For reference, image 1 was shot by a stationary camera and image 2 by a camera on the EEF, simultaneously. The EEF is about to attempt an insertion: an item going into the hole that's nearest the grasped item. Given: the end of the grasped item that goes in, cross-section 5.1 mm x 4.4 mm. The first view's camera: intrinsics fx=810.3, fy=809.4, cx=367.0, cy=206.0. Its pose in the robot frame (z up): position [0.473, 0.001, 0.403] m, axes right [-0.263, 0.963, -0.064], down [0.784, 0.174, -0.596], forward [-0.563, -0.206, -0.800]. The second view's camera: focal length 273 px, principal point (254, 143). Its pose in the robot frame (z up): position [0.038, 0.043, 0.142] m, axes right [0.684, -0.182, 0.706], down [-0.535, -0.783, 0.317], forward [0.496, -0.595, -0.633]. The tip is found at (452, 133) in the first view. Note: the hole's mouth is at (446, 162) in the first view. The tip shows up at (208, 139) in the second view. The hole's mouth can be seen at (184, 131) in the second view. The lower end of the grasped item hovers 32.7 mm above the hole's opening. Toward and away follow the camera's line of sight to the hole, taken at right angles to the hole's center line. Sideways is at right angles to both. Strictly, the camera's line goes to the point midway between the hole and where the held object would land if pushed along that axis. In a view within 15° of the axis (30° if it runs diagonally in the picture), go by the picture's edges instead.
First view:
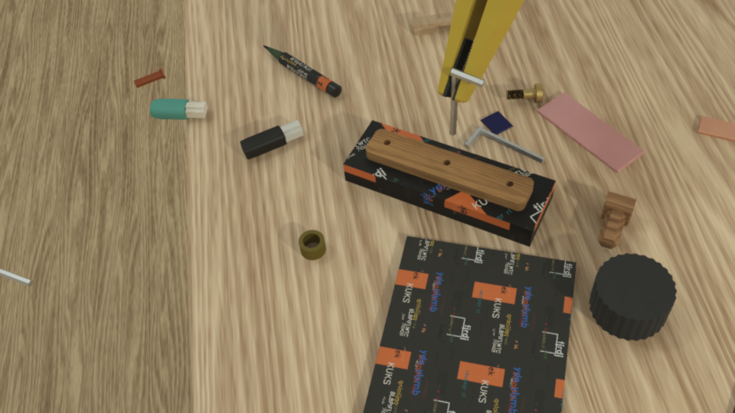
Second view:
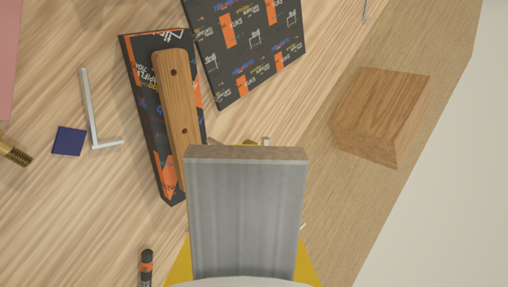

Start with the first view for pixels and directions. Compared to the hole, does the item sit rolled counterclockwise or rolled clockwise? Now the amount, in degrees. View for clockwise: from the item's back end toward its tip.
Hard to tell from this view: probably between 33° clockwise and 5° counterclockwise. I'd look again from closer, or from another side.
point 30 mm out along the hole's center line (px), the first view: (447, 134)
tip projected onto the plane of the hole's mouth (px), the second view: (183, 127)
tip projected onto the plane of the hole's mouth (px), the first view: (451, 164)
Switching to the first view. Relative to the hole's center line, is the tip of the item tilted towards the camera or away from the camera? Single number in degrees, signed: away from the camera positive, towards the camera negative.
-1
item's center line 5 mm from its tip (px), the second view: (212, 141)
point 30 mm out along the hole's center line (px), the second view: (206, 143)
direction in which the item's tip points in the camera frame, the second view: [-0.70, -0.31, 0.65]
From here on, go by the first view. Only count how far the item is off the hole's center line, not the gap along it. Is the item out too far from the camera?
No
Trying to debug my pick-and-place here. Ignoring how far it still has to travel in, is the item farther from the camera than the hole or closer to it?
Closer
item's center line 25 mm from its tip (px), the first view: (454, 107)
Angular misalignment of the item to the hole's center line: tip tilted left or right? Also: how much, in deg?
1° left
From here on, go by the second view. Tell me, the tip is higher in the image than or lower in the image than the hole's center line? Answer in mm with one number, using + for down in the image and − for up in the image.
-2.8
